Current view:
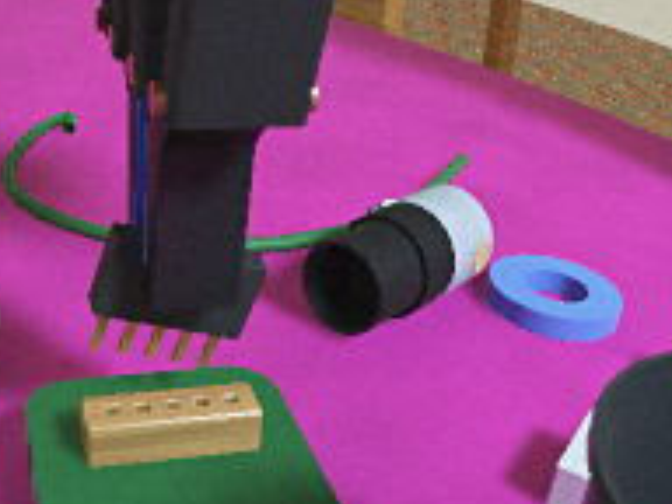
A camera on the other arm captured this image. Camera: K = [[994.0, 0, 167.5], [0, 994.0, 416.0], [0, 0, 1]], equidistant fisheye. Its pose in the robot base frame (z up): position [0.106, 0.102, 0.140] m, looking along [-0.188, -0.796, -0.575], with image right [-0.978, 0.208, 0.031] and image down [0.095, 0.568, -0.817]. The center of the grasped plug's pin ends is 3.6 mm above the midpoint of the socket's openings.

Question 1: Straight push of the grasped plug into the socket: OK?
Not yet. Swing the grasped plug's top 17 degrees left, pivoting on its bottom. Shift the grasped plug 4 mm right and 10 mm towards the camera. Then guide it straight in.

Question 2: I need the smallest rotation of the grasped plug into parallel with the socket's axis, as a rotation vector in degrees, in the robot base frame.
[5, 16, 0]

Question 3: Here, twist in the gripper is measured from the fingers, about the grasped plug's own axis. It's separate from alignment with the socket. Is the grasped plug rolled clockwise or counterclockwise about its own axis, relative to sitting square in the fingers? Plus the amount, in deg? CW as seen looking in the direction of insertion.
counterclockwise, 1 degree

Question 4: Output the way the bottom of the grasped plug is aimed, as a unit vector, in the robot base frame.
[0.28, -0.08, -0.96]

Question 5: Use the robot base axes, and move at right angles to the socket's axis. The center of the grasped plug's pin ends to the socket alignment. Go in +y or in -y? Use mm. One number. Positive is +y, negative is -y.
+10

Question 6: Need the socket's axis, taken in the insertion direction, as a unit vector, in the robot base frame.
[0.00, 0.00, -1.00]

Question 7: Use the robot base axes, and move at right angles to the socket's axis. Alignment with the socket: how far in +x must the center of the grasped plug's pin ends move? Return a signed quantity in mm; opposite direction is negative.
-2

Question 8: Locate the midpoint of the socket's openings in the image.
[171, 404]

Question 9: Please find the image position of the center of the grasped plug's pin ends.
[149, 355]

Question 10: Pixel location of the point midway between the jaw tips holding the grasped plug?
[181, 277]

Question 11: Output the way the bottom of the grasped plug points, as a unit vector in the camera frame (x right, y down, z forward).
[-0.32, 0.76, 0.56]

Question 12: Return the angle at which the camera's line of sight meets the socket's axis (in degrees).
56 degrees

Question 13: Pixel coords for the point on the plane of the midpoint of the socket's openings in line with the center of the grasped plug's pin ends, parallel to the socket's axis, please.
[148, 372]

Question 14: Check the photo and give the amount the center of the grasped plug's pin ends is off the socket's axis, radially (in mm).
10 mm
